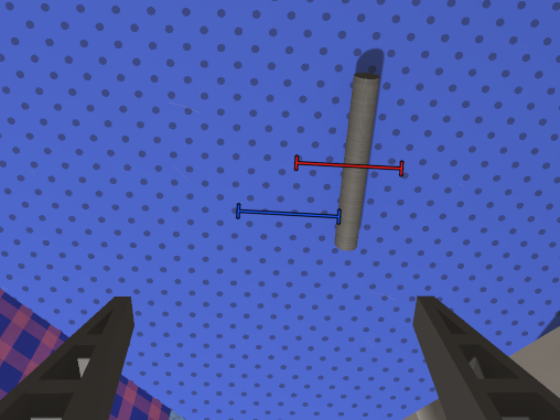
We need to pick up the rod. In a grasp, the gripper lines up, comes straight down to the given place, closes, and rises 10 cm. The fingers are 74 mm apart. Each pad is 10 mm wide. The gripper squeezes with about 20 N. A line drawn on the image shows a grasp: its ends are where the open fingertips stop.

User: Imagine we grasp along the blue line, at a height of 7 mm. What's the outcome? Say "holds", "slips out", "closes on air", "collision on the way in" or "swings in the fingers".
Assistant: collision on the way in
